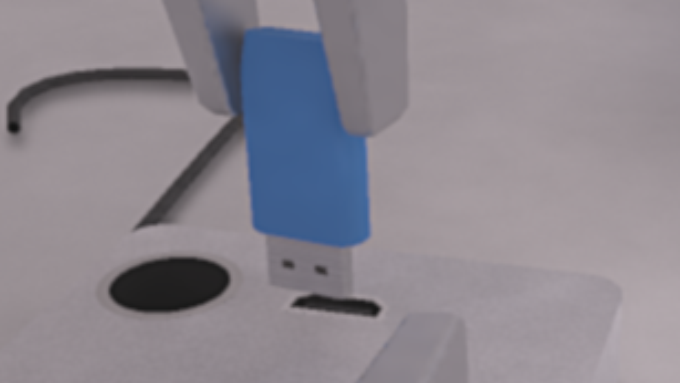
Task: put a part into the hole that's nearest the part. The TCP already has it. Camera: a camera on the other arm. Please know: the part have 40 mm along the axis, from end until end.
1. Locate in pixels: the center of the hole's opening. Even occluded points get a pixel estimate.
(338, 304)
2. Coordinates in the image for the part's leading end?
(314, 288)
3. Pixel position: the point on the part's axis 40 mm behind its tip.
(299, 35)
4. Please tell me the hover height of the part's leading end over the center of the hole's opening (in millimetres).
6 mm
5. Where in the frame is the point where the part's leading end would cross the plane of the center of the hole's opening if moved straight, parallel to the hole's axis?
(318, 320)
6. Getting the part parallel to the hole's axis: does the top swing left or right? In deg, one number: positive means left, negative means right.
2
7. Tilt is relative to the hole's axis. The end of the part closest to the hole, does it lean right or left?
It leans left.
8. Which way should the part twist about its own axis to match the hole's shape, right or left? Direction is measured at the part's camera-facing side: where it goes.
right
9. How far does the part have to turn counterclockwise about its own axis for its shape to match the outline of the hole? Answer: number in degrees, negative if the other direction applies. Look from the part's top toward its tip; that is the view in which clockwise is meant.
14
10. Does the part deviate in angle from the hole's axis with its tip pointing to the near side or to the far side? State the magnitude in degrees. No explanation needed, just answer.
near side, 10°
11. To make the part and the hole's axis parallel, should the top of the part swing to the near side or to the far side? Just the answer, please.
near side
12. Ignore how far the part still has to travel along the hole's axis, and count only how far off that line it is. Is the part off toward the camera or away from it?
toward
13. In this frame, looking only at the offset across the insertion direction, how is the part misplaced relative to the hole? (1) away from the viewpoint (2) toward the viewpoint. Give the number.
2
